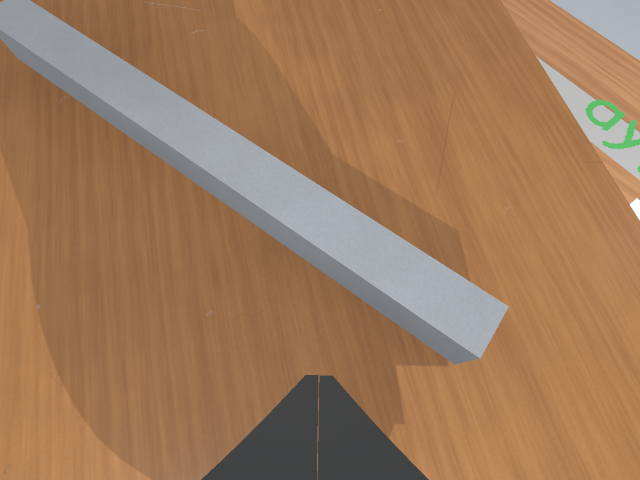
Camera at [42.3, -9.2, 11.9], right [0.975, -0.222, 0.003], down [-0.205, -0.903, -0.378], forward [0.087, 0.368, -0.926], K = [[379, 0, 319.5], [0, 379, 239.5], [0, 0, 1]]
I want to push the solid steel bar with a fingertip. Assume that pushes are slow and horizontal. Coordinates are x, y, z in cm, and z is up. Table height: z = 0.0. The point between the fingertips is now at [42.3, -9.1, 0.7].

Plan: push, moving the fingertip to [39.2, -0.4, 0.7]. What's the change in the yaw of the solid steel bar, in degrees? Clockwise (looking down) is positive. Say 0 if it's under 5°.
0
